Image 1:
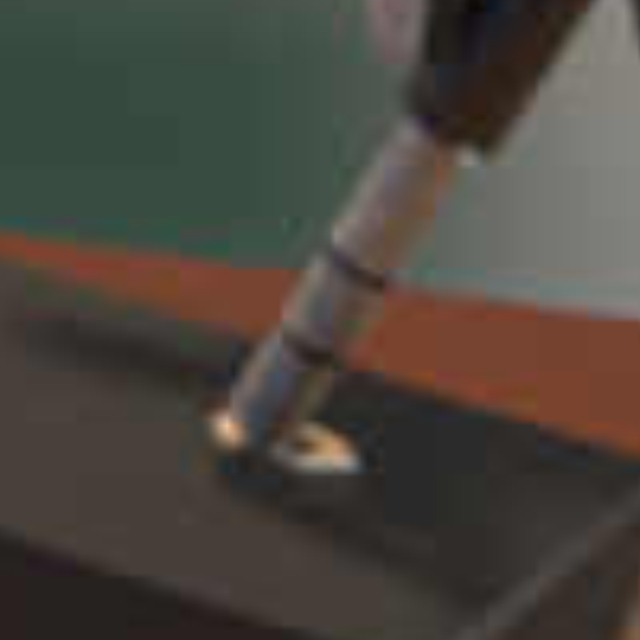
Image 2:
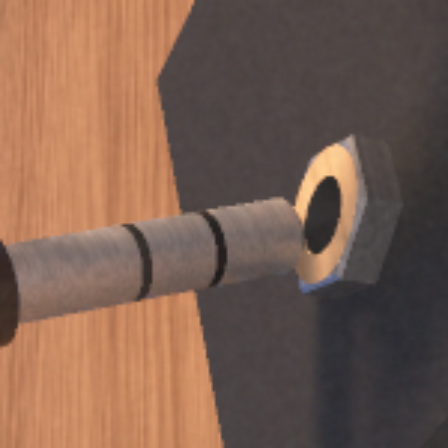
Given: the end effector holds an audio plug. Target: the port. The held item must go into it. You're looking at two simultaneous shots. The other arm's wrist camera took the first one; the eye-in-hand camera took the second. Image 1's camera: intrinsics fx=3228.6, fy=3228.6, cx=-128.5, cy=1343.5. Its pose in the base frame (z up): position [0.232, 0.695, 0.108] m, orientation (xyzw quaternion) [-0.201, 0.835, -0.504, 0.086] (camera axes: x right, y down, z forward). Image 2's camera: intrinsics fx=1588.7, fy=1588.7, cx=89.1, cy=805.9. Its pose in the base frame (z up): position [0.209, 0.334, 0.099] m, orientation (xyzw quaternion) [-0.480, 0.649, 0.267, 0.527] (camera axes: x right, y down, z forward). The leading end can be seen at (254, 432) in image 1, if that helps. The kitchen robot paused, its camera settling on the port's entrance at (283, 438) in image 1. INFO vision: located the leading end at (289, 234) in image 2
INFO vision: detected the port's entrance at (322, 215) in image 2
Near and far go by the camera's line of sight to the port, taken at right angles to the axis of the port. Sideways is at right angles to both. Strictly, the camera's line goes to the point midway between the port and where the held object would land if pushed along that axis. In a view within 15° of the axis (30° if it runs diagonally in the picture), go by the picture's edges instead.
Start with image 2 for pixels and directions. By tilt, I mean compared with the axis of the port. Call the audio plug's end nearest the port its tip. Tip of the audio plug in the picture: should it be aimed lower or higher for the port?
lower
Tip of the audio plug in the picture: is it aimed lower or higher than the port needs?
higher
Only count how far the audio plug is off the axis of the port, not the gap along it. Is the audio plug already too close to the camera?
No
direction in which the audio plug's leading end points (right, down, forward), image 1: [-0.44, 0.64, 0.63]
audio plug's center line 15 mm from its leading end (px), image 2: (147, 260)
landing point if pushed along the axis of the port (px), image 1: (252, 442)
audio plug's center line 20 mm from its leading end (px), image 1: (381, 230)
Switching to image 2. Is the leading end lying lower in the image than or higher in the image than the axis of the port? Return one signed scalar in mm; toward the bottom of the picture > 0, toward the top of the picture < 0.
+2.0
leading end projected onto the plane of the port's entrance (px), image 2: (298, 235)
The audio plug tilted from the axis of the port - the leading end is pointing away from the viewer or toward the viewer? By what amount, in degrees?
away, 11 deg
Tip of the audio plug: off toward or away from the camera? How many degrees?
Away, 11°
